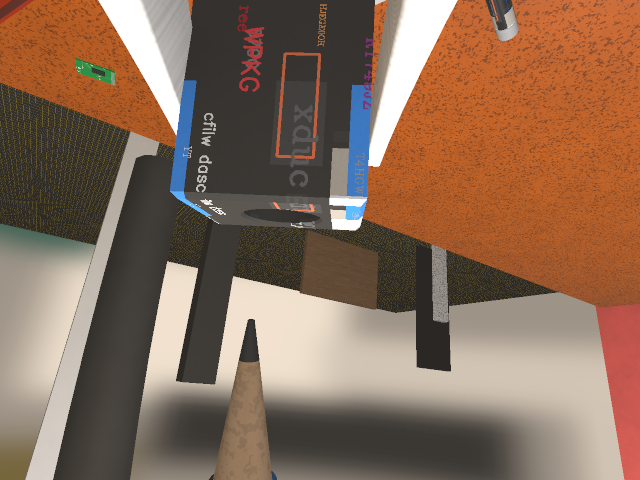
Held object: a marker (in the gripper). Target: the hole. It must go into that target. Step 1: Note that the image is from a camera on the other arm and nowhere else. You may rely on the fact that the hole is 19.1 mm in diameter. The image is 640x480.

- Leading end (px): (251, 319)
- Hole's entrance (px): (282, 218)
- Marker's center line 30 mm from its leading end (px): (244, 442)
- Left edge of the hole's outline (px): (243, 215)
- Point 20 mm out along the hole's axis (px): (276, 298)
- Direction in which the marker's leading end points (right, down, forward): [0.04, -1.00, 0.05]
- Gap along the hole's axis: 26 mm
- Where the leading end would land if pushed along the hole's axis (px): (259, 219)
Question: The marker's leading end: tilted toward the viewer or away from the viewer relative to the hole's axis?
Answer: Toward
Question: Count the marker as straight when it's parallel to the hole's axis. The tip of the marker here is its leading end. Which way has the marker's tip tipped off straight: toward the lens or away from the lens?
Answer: Toward the lens, by 6°.
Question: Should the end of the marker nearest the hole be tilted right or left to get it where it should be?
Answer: right
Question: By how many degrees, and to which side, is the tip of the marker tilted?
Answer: 2° to the left
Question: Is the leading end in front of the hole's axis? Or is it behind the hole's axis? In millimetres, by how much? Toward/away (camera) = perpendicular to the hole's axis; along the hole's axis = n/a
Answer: Behind, 4 mm
